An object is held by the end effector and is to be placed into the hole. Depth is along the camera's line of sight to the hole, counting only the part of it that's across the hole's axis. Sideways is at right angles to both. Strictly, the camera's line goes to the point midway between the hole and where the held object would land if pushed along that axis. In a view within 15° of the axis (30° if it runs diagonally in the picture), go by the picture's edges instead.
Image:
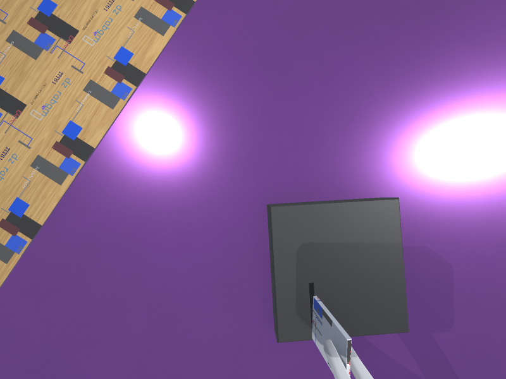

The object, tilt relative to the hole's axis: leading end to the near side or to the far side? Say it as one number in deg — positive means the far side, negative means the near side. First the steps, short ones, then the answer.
If it were straight, the object would be seen about 30° from end-on
It's seen about 42° from end-on
Its tail end leans 42 - 30 = 12° to the far side, so its leading end points to the near side
Answer: -12
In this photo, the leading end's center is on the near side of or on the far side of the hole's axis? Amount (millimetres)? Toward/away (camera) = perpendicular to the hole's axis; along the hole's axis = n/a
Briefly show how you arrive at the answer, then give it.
Leading end at (314, 316), hole at (312, 305)
Gap along the axis ≈ 2.9 mm
Pushed straight in, it lands at (312, 314)
Its miss has a component of 7.6 px to the far side
Scale that way ≈ 1.82 px/mm
Offset = 7.6 / 1.82 = 4.2 mm
Answer: Far side, 4.2 mm
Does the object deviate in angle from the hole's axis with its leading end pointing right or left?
Left
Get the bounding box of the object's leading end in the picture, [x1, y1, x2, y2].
[311, 295, 316, 337]
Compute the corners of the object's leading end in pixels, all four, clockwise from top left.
(312, 296), (316, 295), (315, 337), (311, 337)
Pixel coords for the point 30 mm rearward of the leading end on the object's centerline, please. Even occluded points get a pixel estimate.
(345, 362)
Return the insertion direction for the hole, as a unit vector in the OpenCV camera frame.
[-0.03, 0.03, 1.00]
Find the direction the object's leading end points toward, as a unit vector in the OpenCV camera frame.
[-0.19, -0.10, 0.98]
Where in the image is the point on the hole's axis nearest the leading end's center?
(314, 307)
